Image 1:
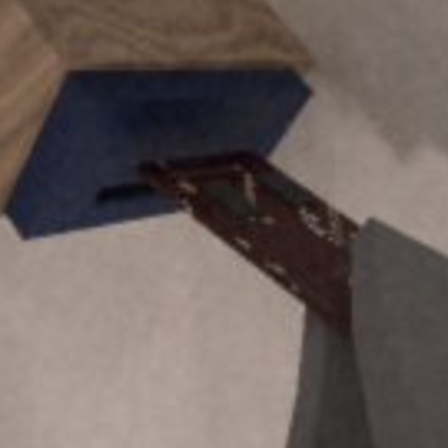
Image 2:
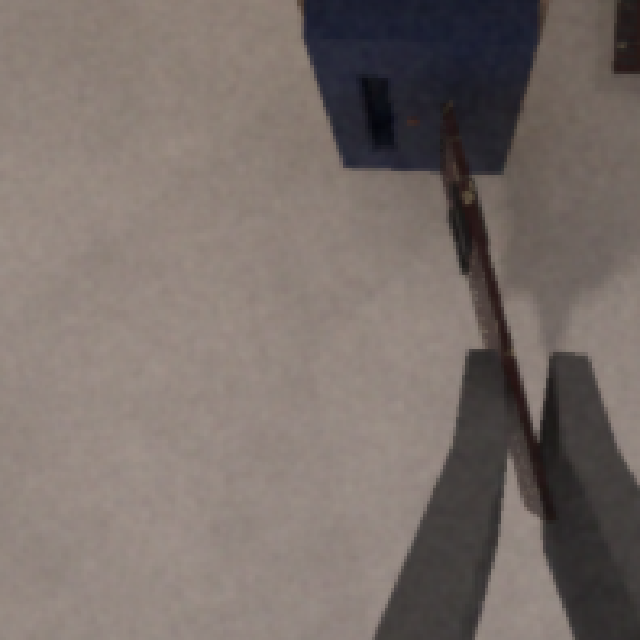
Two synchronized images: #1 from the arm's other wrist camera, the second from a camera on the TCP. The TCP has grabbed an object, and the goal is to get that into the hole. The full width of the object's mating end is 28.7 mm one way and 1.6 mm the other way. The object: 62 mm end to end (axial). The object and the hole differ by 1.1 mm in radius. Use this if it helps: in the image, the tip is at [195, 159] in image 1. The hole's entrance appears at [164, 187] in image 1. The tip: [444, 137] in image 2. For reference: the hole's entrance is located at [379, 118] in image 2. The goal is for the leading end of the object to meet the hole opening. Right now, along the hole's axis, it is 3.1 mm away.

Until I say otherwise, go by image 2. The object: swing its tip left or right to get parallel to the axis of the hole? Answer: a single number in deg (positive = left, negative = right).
-16

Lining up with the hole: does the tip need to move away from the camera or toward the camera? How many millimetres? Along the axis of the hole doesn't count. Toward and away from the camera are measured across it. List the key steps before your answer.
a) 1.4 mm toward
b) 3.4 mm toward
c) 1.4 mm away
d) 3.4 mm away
Image 2: tip at [444, 137], hole at [379, 118]
Image 1: tip at [195, 159], hole at [164, 187]
Let g be the gap along the axis, d the offset away from image 2's camera, and s the offset to the right in image 2
s ≈ 10.5 mm
In image 2 it looks 2.2 mm out along the axis: 0.94 g + 0.35 d - 0.01 s = 2.2
In image 1 it looks 7.3 mm across the axis (right is positive): 0.62 d + 0.78 s = 7.3
Solving: g = 3.0 mm, d = -1.4 mm
So: c

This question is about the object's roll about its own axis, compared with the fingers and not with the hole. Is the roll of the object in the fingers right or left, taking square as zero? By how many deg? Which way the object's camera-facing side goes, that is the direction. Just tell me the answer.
0 degrees
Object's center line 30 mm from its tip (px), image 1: [317, 249]
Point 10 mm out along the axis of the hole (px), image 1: [195, 227]
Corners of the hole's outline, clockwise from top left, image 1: [103, 189], [226, 172], [217, 185], [94, 205]
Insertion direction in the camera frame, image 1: [-0.59, -0.75, 0.29]
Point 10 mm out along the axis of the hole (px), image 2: [376, 179]
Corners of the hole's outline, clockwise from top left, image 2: [359, 77], [386, 79], [395, 151], [373, 150]
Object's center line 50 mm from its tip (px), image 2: [521, 442]
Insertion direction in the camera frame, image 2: [0.04, -1.00, 0.04]
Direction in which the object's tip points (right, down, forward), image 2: [-0.24, -0.97, 0.04]
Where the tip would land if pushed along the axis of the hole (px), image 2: [445, 118]
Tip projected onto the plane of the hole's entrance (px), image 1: [185, 146]

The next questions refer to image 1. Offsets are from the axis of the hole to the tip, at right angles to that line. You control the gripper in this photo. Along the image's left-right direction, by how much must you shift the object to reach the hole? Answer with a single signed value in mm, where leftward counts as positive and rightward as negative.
+7.5 mm
